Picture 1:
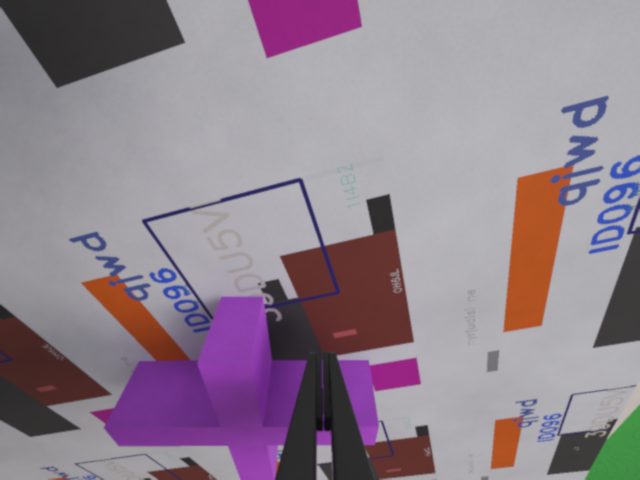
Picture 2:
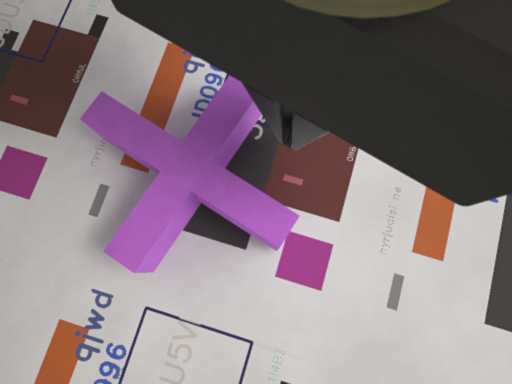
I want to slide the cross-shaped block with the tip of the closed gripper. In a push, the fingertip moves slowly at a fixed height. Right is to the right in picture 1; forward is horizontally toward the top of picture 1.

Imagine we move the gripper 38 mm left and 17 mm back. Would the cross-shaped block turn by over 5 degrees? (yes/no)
yes

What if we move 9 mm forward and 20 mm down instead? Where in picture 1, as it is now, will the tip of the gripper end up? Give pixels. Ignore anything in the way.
(321, 300)

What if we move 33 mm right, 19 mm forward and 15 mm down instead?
(409, 292)

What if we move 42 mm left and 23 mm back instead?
(221, 392)

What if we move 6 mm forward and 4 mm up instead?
(322, 357)

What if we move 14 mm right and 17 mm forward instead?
(363, 327)
